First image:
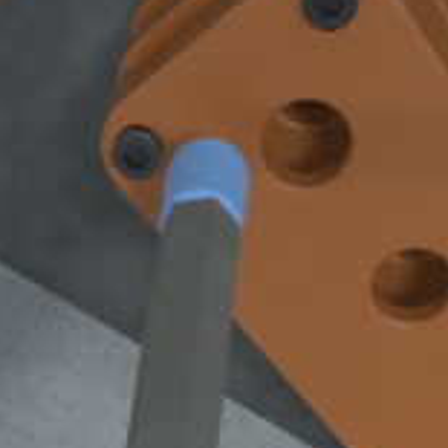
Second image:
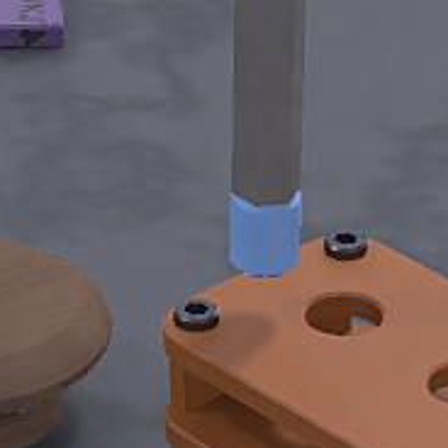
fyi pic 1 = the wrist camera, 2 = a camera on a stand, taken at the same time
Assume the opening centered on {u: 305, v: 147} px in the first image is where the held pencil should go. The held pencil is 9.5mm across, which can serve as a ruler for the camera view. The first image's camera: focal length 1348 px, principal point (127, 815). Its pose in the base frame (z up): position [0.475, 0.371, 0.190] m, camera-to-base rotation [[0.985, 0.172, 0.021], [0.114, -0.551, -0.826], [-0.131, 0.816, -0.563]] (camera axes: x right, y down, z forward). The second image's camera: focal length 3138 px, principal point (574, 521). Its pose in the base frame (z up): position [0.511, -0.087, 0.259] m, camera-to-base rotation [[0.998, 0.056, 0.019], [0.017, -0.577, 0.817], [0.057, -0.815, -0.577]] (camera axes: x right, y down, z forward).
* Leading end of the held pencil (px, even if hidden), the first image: (208, 172)
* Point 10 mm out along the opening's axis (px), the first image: (300, 193)
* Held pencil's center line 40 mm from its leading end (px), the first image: (177, 401)
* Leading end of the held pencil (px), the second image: (264, 263)
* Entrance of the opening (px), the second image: (343, 313)
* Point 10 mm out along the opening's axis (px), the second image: (344, 250)
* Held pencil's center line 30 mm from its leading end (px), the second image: (268, 69)
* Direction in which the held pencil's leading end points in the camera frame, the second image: [-0.08, 0.80, 0.60]
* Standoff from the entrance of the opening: 8 mm
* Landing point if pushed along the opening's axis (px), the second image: (264, 311)
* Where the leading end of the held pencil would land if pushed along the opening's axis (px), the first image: (214, 137)

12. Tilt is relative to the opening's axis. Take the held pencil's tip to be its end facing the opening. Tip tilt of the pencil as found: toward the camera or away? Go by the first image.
As found, the tip is tilted 2° toward the camera.

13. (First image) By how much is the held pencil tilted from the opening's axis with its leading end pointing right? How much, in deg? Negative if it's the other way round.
-1

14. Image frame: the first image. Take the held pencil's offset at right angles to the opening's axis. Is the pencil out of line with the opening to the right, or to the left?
left

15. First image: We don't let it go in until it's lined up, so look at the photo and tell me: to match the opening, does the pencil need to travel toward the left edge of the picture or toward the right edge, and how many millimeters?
Toward the right edge, 11 mm
